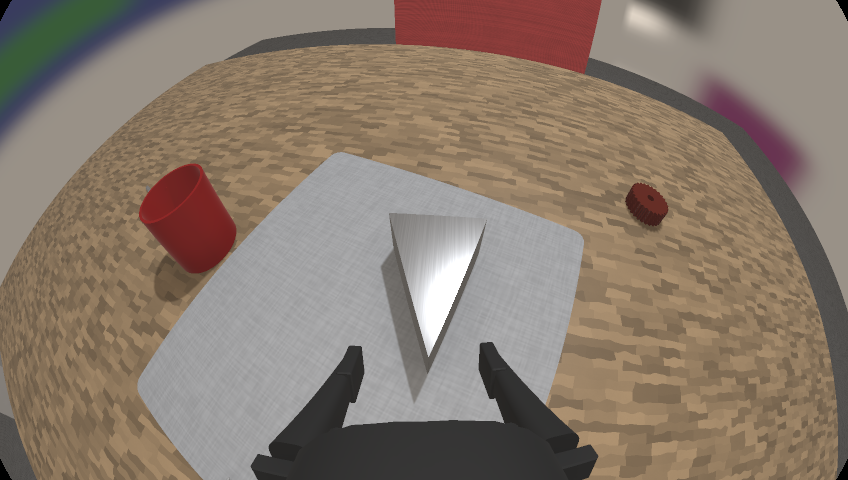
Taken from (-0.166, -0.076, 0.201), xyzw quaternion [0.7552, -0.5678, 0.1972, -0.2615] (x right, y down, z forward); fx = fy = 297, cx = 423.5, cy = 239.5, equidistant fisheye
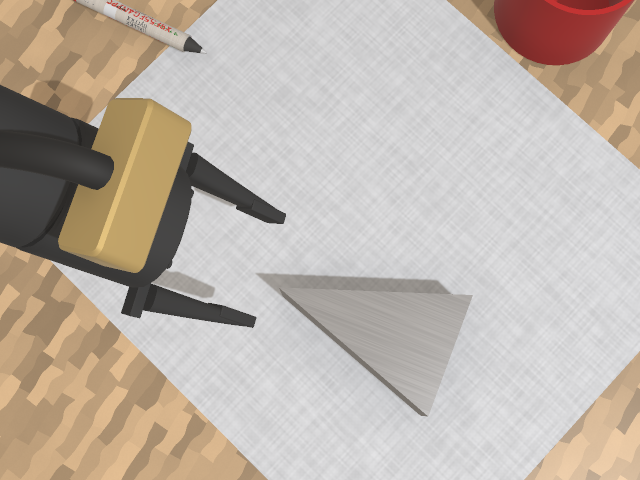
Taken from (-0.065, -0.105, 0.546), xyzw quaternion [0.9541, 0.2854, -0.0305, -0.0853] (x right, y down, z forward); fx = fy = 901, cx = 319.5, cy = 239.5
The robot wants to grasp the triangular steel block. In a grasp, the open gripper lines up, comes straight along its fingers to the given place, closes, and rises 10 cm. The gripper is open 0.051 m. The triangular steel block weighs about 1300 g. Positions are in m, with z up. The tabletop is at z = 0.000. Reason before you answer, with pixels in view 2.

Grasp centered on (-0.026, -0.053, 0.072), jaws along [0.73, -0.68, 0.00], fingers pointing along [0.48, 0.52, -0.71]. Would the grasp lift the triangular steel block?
Open fingertips: (433, 314) and (459, 410)
Their height above the table: 0.072 m
Way in: clear.
Between the pads: nothing. They close 0.035 m to the side of it.
Answer: No
